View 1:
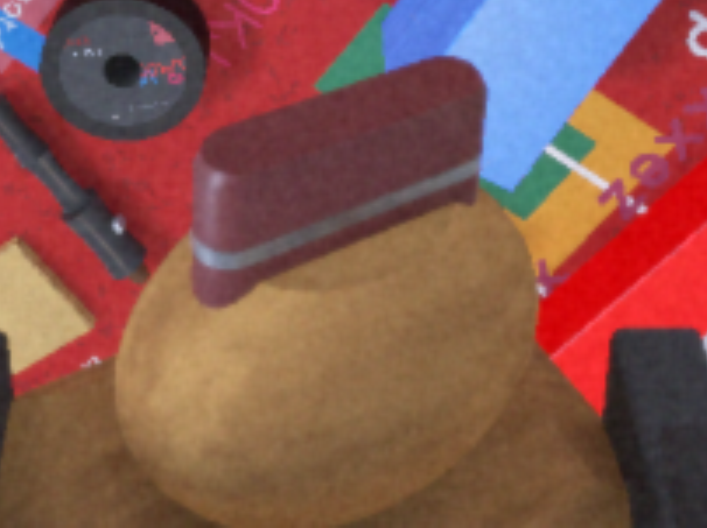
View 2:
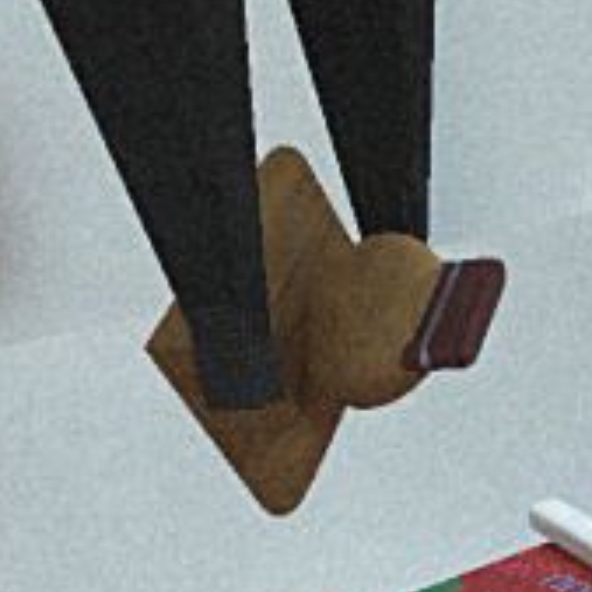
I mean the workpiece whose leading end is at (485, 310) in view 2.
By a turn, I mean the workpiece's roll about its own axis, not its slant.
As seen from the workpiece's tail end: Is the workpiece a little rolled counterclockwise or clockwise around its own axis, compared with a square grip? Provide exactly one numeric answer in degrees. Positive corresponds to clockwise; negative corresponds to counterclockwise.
30
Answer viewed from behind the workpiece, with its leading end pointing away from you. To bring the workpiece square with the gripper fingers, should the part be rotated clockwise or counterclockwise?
Counterclockwise
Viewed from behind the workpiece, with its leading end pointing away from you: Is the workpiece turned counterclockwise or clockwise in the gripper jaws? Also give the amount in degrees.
Clockwise, 30°
